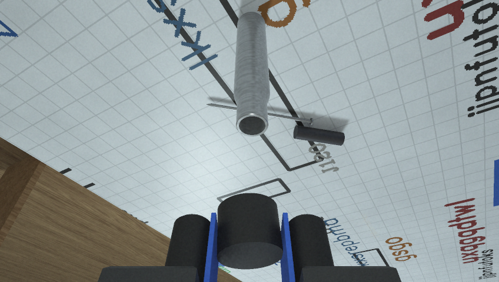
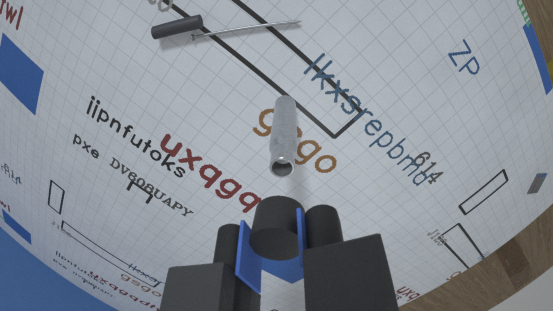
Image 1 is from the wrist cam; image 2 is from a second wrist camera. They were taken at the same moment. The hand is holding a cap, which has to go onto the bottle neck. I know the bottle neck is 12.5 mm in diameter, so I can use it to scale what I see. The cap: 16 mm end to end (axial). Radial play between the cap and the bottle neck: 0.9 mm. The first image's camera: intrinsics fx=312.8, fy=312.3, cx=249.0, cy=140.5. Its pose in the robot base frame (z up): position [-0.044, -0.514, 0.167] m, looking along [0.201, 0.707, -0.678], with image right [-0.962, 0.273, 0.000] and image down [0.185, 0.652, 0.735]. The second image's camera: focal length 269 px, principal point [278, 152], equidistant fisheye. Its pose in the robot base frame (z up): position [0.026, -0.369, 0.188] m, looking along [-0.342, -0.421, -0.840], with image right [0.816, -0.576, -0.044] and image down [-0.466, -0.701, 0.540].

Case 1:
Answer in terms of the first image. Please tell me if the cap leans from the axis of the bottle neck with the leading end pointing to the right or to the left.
left

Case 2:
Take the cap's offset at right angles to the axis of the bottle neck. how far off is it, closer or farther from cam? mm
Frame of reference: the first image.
farther, 3.4 mm

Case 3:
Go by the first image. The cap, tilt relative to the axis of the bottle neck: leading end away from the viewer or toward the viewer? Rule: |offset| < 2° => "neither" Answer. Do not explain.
neither

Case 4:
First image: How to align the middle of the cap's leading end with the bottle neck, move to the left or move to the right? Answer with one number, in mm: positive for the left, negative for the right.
-1.7

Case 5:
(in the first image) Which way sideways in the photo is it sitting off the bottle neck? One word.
left
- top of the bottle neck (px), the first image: [252, 125]
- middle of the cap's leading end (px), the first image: [247, 208]
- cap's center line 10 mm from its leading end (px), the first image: [249, 238]
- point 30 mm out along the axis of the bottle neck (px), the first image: [252, 191]
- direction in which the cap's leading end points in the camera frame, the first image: [-0.06, -0.73, 0.68]
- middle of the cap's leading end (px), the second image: [280, 213]
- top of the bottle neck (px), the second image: [282, 168]
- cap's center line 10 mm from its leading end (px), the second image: [277, 233]
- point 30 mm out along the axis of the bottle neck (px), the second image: [279, 211]
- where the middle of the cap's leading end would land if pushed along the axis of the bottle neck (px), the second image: [283, 162]
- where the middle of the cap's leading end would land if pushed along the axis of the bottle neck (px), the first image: [247, 132]
